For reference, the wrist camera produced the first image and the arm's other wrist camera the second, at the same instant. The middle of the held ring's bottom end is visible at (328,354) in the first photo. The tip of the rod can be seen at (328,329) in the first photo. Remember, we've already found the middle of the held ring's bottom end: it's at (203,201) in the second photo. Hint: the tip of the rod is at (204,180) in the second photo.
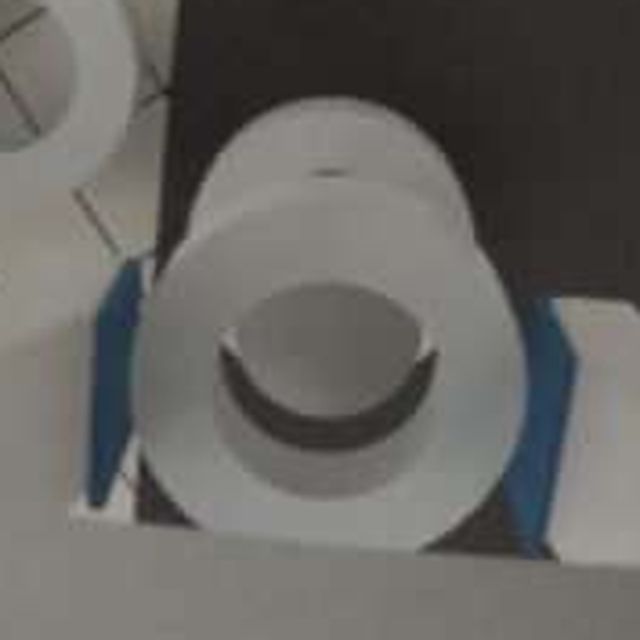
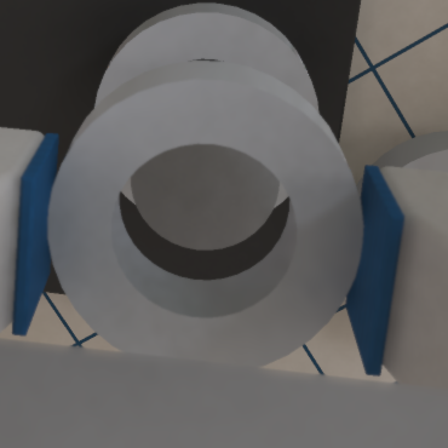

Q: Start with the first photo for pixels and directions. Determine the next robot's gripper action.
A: It's lined up and straight, so slide it straight on.
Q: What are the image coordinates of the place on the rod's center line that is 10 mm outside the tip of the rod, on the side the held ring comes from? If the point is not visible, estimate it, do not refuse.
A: (327,361)
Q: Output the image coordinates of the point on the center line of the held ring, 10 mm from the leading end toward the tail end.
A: (327,390)
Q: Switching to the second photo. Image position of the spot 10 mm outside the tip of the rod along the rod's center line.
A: (204,205)
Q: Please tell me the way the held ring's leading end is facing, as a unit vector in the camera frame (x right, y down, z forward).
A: [0.08, -0.22, 0.97]
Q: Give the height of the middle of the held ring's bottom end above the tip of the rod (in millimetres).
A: 8.2
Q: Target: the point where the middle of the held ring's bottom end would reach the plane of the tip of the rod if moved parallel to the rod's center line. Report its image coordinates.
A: (204,181)
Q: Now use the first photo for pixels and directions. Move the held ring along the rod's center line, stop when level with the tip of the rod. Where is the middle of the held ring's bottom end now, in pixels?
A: (329,328)
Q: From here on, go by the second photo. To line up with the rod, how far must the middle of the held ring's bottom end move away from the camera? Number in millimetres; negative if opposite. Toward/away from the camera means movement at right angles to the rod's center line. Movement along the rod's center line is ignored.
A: -0.1
